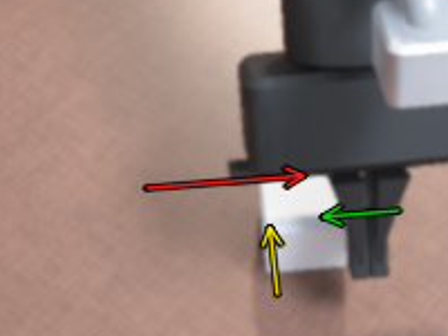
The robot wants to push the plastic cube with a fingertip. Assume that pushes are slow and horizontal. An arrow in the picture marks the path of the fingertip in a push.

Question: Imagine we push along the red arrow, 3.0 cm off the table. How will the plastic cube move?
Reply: It slides, and turns clockwise by about 40° (seen from above).
